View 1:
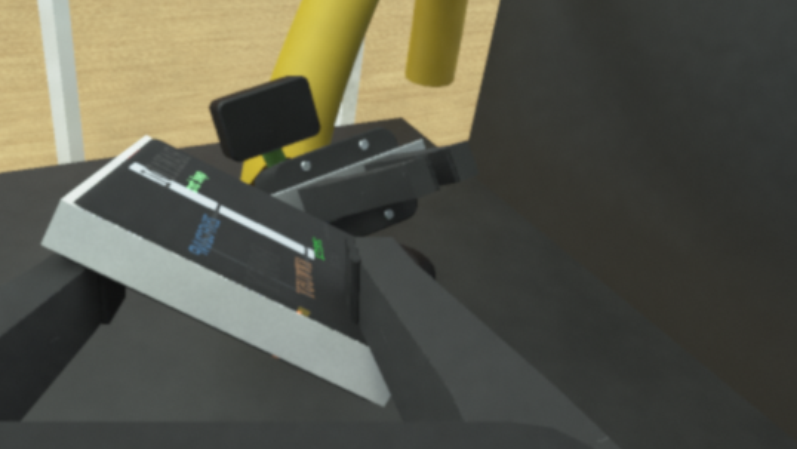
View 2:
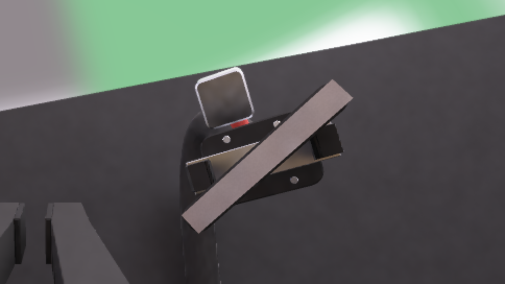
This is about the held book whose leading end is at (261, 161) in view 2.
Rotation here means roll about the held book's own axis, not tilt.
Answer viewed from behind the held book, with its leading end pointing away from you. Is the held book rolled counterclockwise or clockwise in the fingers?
clockwise

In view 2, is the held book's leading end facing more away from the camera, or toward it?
toward

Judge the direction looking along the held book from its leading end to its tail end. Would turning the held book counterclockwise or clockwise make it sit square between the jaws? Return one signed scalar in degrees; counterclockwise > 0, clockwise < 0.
-27
